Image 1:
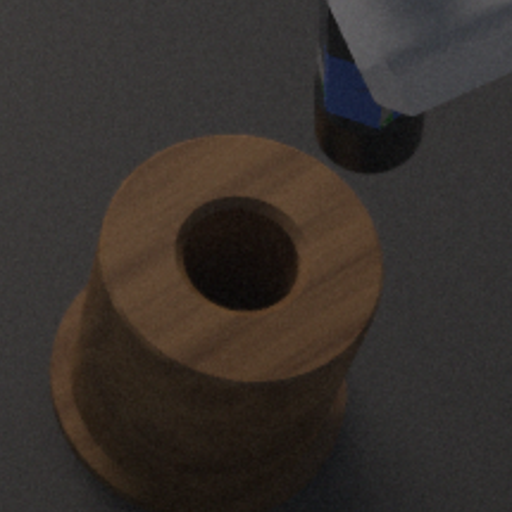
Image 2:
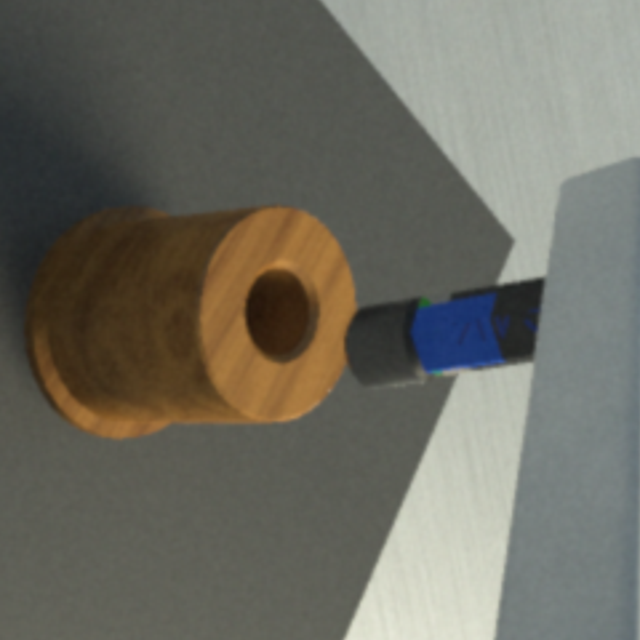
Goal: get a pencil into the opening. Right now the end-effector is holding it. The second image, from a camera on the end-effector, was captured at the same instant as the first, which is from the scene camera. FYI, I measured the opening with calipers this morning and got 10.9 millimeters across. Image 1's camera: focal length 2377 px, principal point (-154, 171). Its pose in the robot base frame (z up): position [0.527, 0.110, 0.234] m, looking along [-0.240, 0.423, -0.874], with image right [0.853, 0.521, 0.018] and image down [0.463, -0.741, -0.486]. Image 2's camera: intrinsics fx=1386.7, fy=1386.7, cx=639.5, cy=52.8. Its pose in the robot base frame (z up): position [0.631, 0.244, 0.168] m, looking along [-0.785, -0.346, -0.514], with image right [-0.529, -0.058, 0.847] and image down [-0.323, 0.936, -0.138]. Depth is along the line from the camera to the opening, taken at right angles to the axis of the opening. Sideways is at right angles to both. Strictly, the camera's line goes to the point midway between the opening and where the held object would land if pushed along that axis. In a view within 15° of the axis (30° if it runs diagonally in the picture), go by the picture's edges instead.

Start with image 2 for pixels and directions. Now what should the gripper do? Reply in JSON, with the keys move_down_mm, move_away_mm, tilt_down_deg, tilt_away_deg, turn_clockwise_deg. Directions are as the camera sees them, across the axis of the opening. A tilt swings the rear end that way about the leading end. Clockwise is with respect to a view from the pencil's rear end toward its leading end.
{"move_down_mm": -4.8, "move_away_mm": 6.6, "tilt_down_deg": 6, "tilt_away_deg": -9, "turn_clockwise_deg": 0}
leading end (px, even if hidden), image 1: (368, 131)
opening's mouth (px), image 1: (242, 255)
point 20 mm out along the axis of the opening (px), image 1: (280, 149)
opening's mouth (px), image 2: (282, 311)
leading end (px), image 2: (362, 348)
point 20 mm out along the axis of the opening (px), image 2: (405, 304)
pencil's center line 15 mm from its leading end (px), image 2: (479, 329)
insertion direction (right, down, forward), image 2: [-0.85, 0.14, 0.51]
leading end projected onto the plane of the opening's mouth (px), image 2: (241, 353)
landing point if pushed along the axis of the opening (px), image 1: (324, 235)
